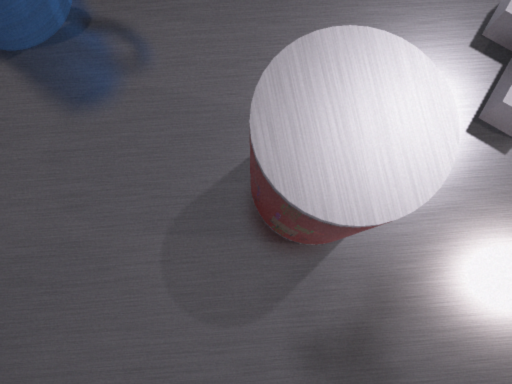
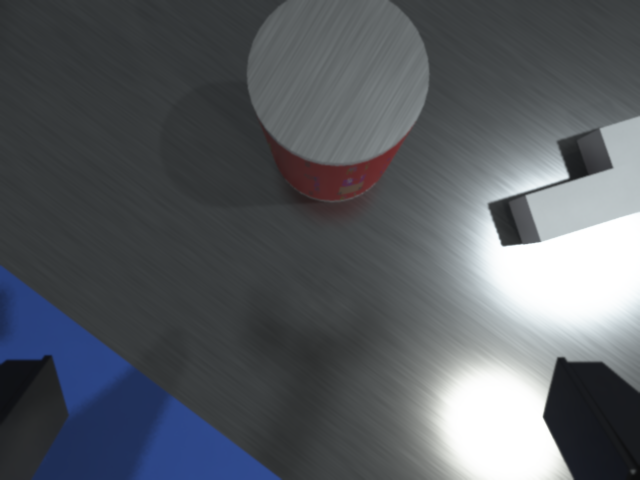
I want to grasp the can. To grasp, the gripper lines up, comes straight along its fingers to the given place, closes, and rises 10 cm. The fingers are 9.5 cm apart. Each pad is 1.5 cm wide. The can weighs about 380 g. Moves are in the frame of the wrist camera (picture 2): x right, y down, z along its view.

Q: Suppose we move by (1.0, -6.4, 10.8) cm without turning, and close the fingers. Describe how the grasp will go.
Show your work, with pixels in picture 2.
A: Open fingertips: (219, 150) and (455, 151)
Their height above the table: 10.9 cm
Way in: clear.
The fingers overlap it by 0.3 cm from their tips.
They meet a corner or a slope.
That's too steep for friction to hold.
Answer: It slips out as the fingers close.

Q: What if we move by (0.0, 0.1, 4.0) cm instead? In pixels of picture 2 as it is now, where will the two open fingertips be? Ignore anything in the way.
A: (134, 349) and (483, 350)

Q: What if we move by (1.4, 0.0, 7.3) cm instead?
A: (211, 324) and (493, 325)

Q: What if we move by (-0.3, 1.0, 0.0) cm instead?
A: (46, 437) and (533, 439)

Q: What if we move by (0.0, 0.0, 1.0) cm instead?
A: (83, 372) and (527, 374)

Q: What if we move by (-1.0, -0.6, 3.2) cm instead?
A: (82, 327) and (453, 328)
